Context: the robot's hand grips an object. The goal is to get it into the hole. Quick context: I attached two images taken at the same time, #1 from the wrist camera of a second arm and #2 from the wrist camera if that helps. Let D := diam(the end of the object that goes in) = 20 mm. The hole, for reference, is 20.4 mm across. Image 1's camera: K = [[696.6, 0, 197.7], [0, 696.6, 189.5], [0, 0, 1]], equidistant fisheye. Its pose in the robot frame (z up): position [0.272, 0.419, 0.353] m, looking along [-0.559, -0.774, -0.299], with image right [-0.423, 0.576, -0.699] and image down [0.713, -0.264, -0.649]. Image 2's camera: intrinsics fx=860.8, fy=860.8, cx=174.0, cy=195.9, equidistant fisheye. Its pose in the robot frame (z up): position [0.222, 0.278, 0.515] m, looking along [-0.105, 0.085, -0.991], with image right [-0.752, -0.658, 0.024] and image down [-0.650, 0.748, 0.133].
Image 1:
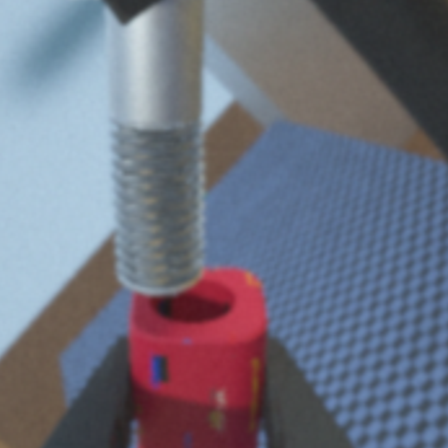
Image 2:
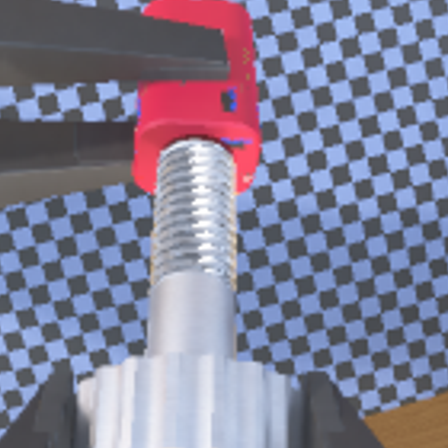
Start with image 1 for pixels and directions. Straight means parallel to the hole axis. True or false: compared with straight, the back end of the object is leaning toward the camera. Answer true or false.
true

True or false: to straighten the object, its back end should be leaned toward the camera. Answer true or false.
false

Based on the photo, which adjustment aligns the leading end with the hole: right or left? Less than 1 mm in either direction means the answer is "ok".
right

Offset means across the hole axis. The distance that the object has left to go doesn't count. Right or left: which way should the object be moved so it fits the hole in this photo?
right

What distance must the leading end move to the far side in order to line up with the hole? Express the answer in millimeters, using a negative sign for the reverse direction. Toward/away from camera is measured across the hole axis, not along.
0.6
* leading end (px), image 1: (160, 273)
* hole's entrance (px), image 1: (192, 299)
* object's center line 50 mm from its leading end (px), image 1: (155, 58)
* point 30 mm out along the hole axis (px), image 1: (192, 180)
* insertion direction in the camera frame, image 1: [0.00, 0.92, 0.39]
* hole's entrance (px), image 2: (196, 159)
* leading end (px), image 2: (196, 163)
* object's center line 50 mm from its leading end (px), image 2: (191, 339)
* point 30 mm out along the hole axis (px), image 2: (197, 254)
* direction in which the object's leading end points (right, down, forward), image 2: [0.03, -0.79, 0.62]
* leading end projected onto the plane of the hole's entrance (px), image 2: (195, 141)
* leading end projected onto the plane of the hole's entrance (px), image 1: (161, 301)

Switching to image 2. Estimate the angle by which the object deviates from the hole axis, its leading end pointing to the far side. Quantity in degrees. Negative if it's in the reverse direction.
0.1

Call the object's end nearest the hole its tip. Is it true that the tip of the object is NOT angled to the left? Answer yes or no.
yes
